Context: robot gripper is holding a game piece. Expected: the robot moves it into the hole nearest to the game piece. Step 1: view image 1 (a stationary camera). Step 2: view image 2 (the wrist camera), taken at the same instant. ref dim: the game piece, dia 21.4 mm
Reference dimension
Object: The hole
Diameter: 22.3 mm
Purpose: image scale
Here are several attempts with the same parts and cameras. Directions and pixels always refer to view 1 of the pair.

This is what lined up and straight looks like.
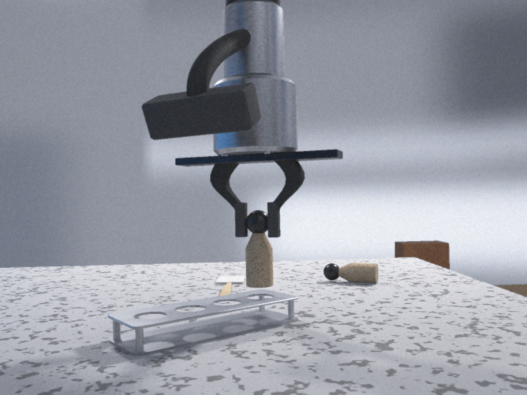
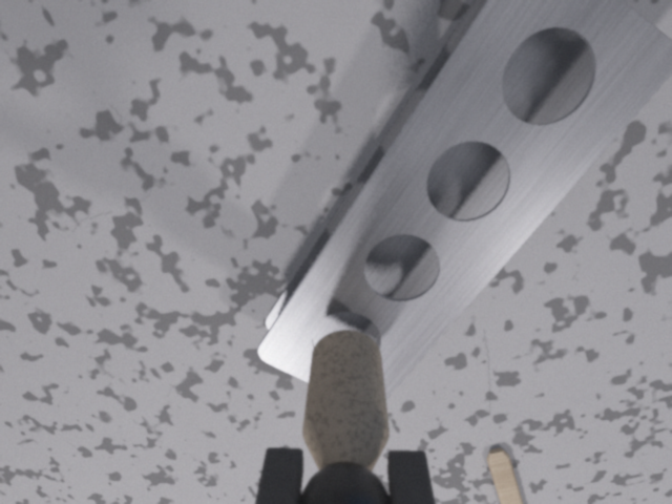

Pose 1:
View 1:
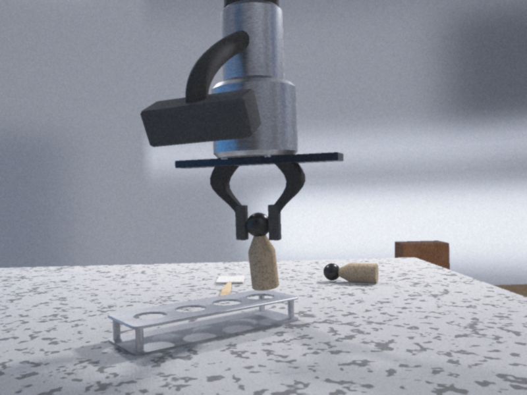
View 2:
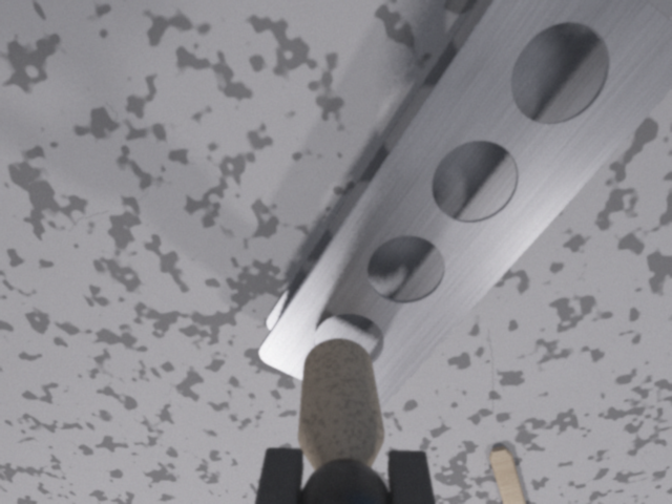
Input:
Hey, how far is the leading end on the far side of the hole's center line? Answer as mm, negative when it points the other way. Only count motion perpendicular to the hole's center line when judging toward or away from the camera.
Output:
+2.6

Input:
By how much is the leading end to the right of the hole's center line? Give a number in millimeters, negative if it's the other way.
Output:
+4.6

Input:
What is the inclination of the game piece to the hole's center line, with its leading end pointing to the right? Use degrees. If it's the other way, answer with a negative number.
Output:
+5

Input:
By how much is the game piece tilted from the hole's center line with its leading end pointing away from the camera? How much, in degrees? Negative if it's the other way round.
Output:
+5

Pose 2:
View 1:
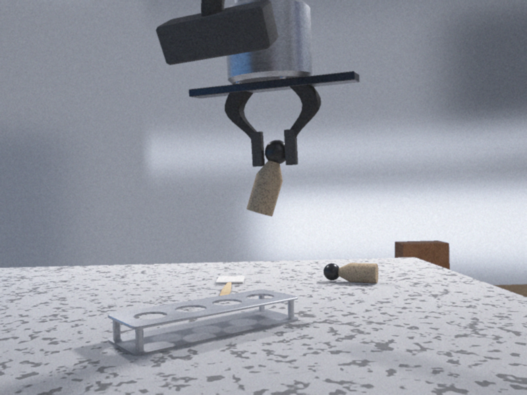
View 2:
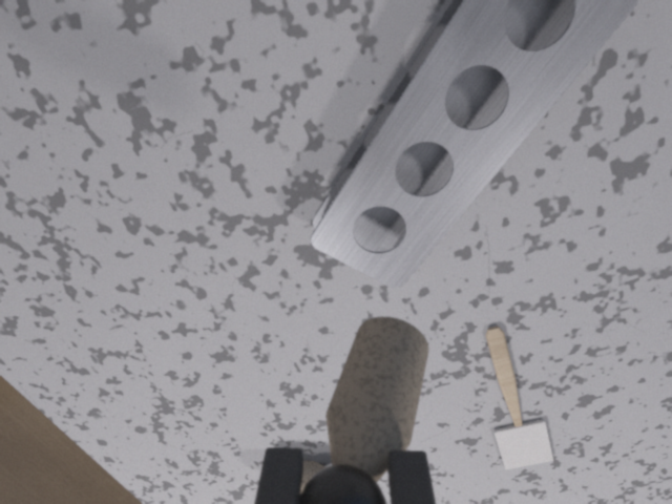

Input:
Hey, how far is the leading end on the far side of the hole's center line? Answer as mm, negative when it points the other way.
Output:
+2.4

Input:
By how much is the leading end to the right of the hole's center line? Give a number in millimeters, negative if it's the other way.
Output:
+0.9

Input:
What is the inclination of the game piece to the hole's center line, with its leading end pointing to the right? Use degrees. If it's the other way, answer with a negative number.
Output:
-17

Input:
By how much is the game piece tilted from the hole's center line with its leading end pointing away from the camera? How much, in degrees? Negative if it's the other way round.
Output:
+1

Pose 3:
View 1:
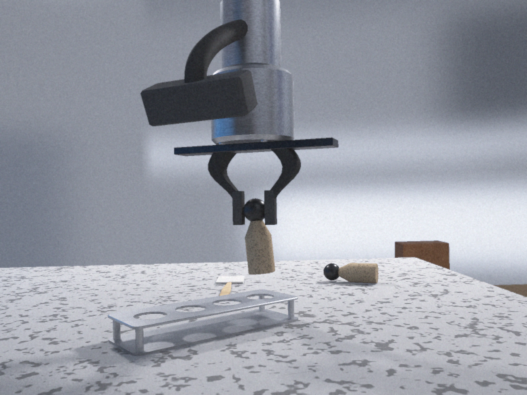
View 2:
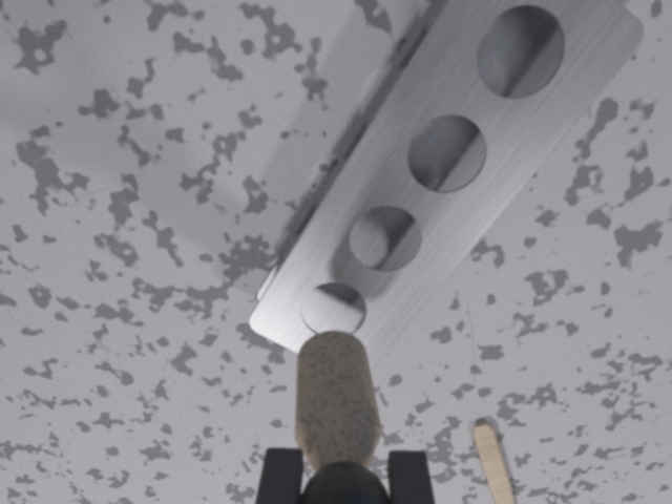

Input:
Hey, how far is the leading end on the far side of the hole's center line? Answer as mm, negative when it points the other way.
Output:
+5.2

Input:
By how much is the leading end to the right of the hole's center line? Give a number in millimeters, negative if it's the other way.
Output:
+1.9

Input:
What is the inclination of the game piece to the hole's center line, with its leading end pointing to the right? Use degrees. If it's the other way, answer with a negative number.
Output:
+5

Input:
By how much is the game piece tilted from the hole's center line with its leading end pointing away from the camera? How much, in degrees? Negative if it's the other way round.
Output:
-2
